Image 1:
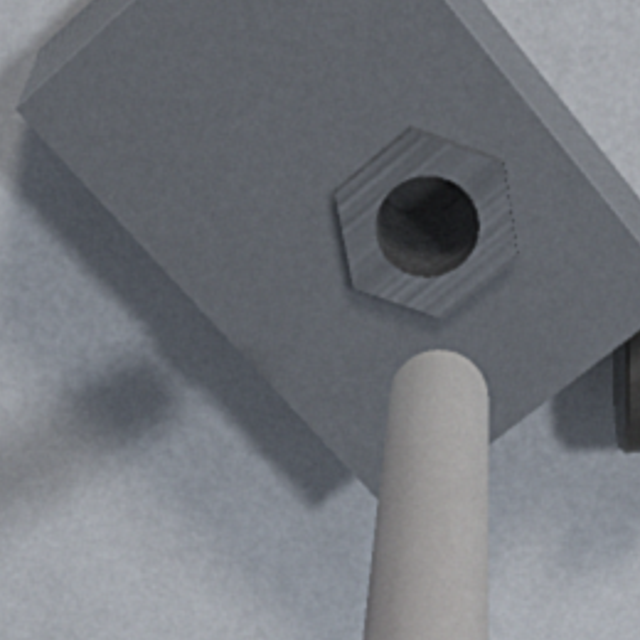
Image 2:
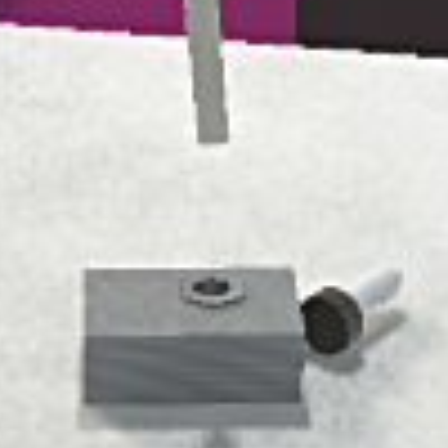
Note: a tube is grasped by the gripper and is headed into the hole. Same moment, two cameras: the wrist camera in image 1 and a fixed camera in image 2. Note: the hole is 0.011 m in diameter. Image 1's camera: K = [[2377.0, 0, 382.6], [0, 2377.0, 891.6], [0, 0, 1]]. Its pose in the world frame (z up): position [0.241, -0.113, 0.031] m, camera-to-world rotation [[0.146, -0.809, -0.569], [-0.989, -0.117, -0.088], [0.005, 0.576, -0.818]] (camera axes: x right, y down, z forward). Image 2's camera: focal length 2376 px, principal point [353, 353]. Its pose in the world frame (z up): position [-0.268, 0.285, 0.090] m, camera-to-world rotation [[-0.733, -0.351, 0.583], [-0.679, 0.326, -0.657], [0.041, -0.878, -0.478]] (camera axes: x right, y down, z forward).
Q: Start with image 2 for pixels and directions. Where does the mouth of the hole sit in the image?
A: [212, 287]

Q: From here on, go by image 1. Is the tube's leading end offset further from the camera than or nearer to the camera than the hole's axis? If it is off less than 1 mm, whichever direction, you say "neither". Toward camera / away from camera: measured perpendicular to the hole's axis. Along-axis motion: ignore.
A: neither

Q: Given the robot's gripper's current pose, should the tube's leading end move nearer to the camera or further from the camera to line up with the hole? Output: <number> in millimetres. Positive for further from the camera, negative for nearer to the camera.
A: 0.2

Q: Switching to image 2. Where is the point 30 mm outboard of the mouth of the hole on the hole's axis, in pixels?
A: [213, 190]

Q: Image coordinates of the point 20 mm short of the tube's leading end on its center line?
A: [207, 70]

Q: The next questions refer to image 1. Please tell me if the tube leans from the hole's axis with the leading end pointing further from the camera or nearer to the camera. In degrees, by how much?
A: 5° further

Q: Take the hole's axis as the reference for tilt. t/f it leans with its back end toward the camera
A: true

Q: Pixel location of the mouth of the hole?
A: [427, 227]

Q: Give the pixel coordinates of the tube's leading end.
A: [438, 398]

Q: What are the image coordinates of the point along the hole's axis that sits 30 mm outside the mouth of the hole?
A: [433, 337]

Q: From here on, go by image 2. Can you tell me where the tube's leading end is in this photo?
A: [213, 139]

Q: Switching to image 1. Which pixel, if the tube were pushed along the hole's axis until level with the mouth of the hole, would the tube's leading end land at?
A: [428, 224]

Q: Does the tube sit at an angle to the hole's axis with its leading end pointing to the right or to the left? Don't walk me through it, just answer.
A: right

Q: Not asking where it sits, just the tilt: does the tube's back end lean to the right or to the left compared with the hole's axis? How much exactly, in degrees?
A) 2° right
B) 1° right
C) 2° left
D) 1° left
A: C

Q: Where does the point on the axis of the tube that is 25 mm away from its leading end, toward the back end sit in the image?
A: [433, 497]

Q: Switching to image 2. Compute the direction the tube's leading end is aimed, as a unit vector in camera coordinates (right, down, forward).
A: [0.06, 0.88, 0.46]

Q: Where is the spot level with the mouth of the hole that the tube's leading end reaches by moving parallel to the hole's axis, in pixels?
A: [211, 287]

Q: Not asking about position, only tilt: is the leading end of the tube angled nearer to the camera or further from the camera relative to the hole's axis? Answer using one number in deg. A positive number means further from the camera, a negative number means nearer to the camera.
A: -1

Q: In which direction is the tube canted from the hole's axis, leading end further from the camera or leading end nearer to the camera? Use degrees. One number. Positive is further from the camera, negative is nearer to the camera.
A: -1
